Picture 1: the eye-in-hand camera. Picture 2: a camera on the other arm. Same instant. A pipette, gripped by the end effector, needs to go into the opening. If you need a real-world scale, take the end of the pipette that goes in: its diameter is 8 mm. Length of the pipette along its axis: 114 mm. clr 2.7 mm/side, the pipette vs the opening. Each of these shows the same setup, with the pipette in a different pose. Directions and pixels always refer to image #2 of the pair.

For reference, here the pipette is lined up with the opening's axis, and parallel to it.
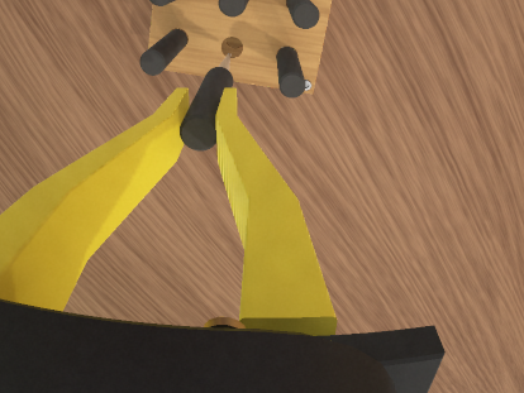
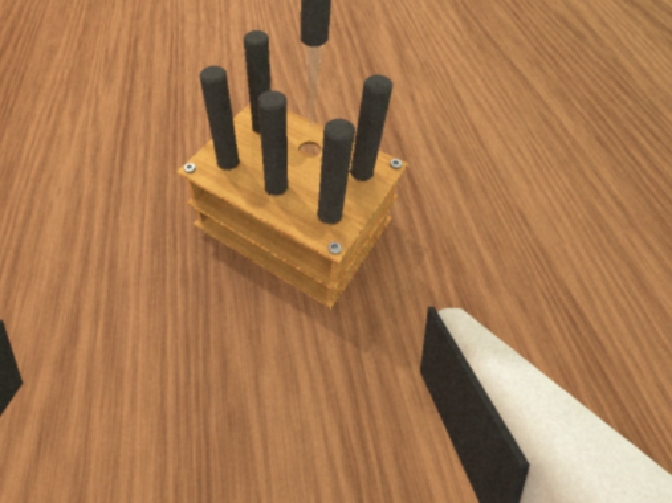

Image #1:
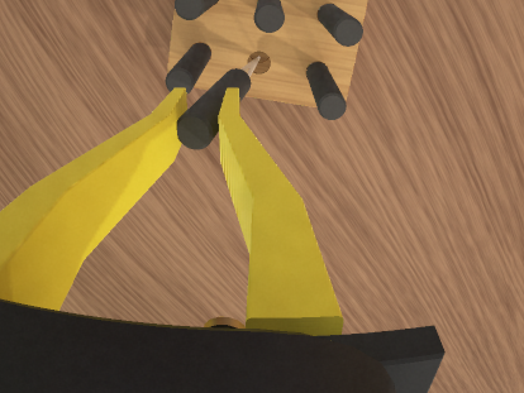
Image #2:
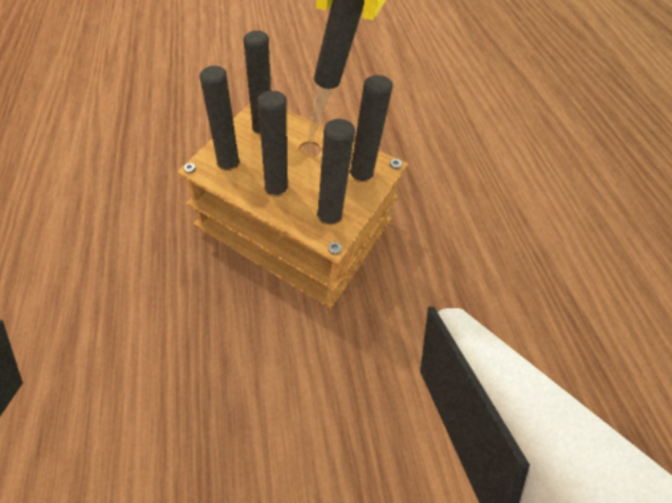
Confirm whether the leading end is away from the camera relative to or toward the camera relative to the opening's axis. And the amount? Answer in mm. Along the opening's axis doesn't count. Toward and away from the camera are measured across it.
Toward, 3.2 mm
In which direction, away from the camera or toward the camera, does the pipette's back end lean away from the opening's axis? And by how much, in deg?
Toward, 4°
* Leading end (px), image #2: (307, 151)
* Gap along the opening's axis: 1.5 mm

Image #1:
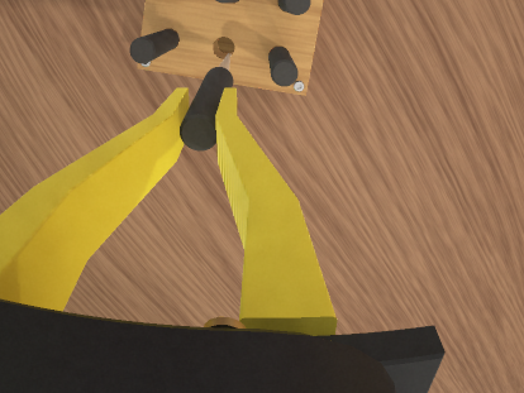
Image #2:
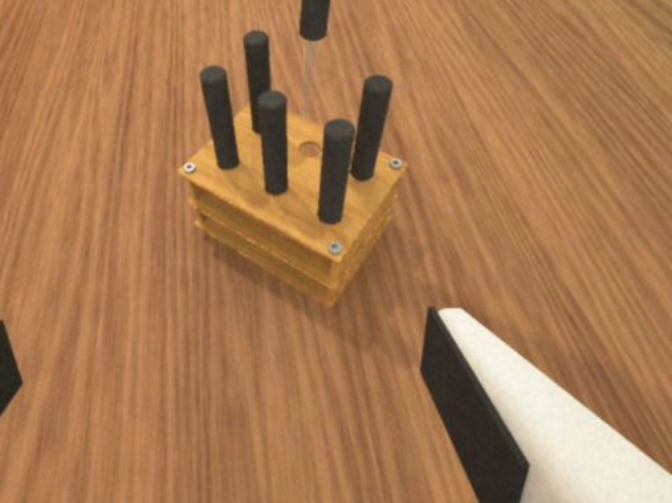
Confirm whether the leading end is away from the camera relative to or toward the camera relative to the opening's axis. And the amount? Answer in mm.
Away, 3.6 mm
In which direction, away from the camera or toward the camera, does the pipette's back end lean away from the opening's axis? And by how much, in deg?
Away, 5°
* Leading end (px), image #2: (304, 125)
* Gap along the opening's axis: 15.5 mm

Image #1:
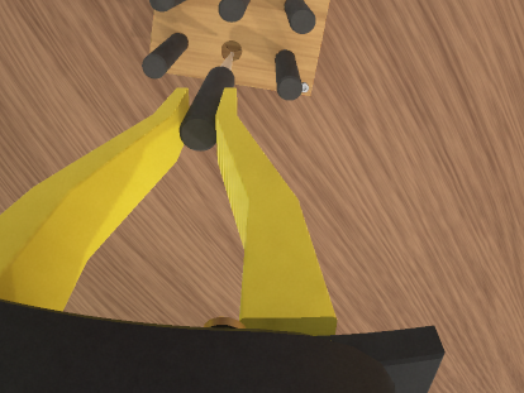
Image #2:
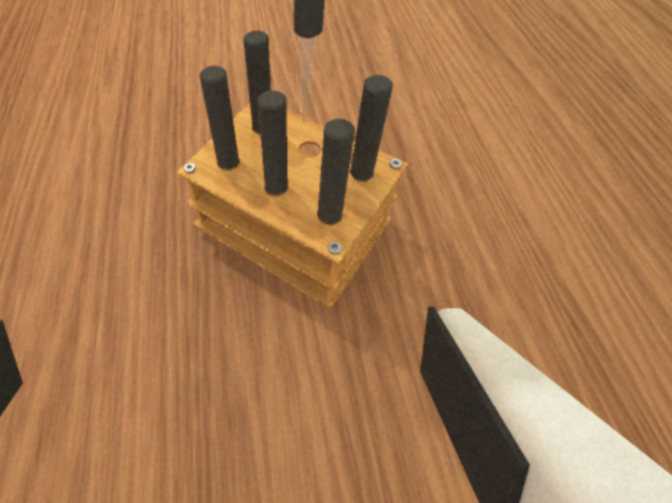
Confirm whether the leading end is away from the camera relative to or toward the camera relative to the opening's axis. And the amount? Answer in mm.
Toward, 2.8 mm
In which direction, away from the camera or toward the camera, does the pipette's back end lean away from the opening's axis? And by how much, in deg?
0°
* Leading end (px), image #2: (303, 121)
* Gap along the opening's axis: 24.3 mm

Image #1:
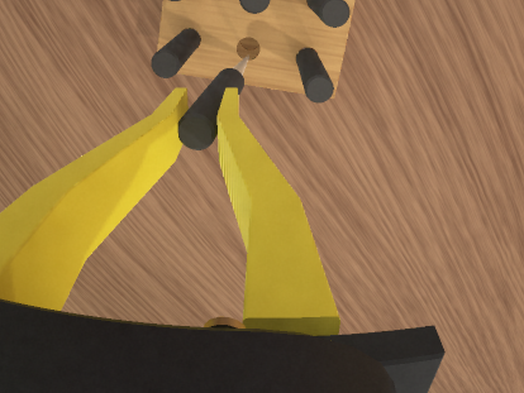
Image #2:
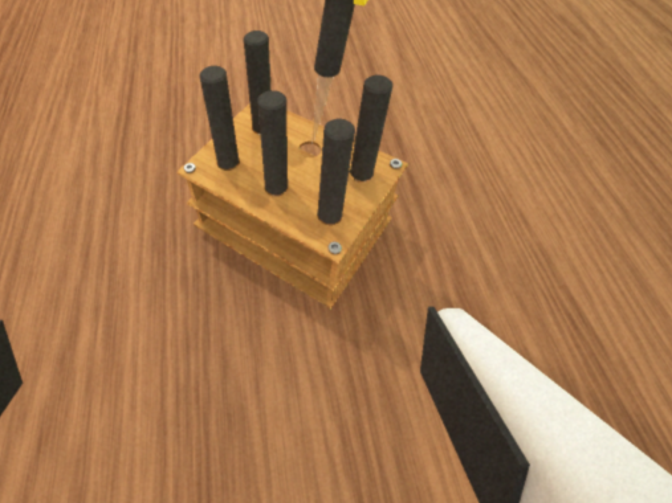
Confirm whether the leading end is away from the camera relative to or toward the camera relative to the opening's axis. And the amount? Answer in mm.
Away, 3.9 mm
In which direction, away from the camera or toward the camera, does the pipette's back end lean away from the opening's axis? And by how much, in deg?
Toward, 2°
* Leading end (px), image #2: (312, 143)
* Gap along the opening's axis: 0.8 mm
